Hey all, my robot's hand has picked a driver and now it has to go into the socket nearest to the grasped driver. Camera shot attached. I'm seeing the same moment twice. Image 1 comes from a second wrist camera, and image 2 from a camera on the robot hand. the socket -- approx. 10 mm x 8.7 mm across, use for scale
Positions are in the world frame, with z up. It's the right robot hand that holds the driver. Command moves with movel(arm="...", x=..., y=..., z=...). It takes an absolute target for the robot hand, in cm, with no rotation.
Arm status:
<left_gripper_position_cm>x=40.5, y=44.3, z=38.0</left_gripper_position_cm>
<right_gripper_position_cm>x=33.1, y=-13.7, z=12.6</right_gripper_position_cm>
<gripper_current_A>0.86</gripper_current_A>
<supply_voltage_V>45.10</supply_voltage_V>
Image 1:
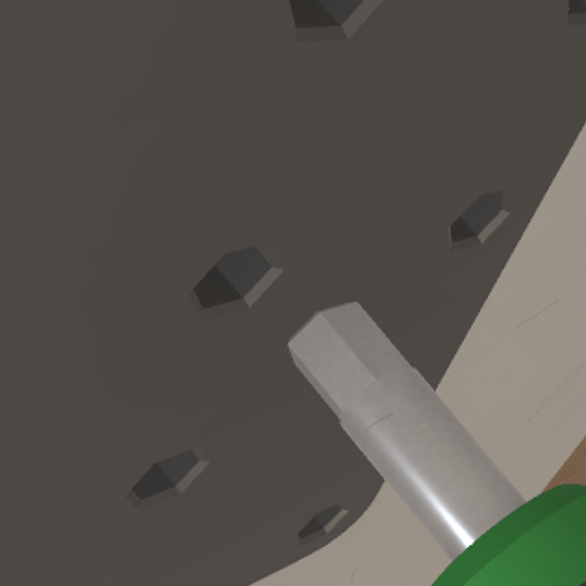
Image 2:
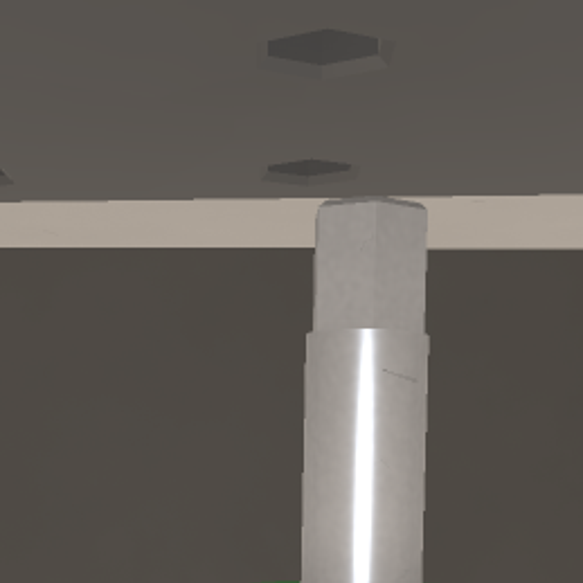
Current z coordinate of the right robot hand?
12.6
